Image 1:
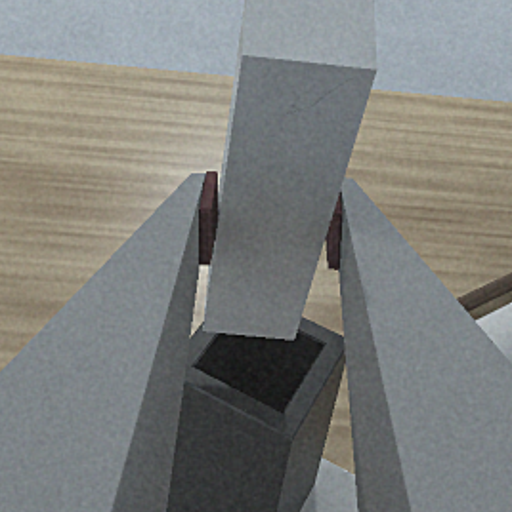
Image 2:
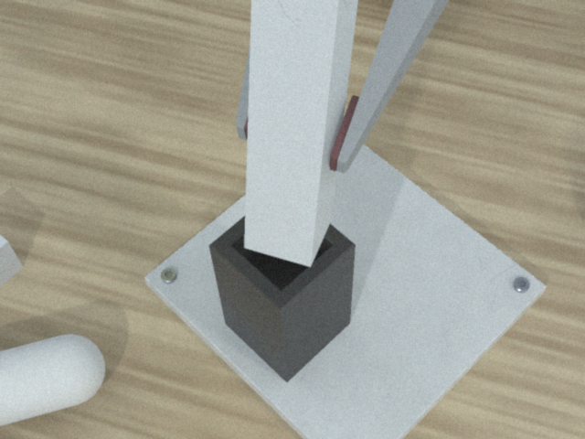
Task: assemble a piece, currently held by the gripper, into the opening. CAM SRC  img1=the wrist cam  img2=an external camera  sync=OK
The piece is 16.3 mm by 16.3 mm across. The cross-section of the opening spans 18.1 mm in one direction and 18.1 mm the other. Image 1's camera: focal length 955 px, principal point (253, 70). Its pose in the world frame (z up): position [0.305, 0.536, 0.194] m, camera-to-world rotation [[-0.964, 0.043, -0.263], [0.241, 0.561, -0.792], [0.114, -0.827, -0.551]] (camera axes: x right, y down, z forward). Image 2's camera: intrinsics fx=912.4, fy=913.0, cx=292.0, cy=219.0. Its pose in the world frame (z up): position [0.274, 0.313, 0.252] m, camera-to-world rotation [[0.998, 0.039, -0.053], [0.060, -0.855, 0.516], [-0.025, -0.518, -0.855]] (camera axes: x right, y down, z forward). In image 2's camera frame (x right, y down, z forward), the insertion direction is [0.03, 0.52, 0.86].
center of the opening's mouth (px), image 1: (260, 354)
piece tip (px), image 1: (250, 294)
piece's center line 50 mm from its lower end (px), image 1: (287, 124)
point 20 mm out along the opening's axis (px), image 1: (274, 278)
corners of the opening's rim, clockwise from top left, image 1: (241, 303), (324, 343), (282, 411), (193, 365)
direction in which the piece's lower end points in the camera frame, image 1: [-0.11, 0.66, 0.74]
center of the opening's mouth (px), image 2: (281, 244)
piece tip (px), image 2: (288, 233)
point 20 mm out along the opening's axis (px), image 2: (278, 201)
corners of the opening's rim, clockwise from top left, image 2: (231, 244), (282, 201), (332, 243), (281, 289)
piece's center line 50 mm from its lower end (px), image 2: (302, 58)
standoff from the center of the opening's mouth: 12 mm
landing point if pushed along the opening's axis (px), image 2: (289, 258)
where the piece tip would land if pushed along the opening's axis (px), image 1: (243, 339)
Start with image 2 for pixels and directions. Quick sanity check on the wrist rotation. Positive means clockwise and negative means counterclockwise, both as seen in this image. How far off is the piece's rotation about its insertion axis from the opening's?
-27°
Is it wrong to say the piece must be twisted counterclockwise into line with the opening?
Yes
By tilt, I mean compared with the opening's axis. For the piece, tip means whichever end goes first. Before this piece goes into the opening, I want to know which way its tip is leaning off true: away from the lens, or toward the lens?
Toward the lens
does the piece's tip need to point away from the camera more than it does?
yes
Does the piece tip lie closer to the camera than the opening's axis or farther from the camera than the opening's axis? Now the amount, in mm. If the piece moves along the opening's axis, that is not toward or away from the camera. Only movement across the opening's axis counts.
closer, 4 mm
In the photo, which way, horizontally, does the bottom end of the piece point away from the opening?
Left
